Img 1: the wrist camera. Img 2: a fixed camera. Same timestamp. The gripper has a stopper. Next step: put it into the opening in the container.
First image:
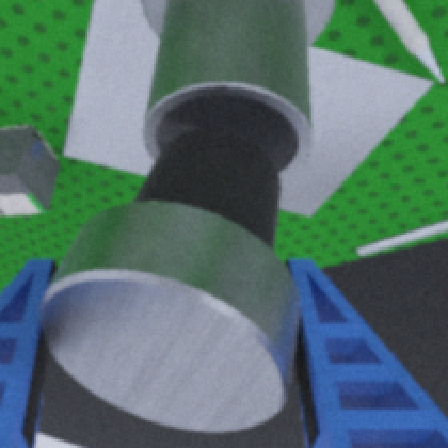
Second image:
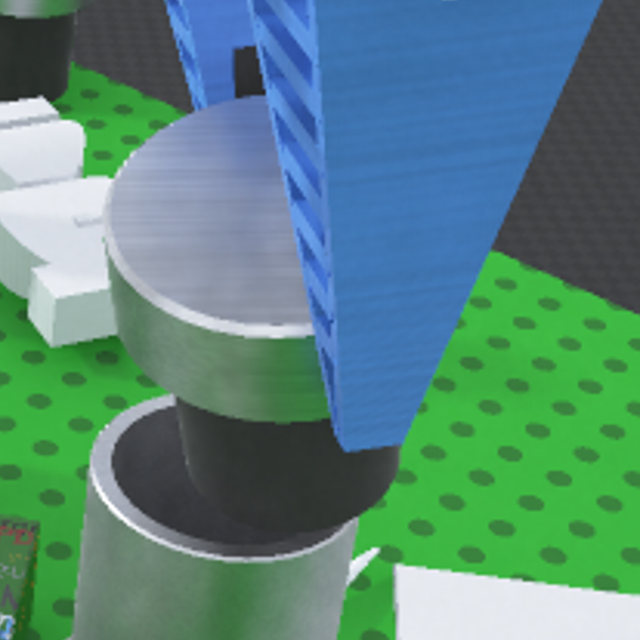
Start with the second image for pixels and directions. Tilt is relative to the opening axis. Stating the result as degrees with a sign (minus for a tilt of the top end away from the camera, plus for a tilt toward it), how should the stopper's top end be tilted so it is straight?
-13.3°
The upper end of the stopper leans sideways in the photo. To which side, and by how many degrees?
Left, 8.0°
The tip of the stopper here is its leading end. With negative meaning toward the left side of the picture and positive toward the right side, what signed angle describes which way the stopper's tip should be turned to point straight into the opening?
-8.0°
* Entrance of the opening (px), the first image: [225, 144]
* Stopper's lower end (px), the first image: [216, 180]
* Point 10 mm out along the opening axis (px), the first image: [223, 181]
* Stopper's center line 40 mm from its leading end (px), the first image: [166, 332]
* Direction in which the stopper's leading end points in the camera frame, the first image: [0.28, -0.59, 0.76]
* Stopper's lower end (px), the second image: [292, 449]
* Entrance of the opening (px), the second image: [226, 470]
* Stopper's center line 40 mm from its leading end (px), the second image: [281, 238]
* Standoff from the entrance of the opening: 4.2 mm
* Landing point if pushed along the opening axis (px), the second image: [288, 473]
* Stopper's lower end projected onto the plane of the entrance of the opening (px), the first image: [218, 166]
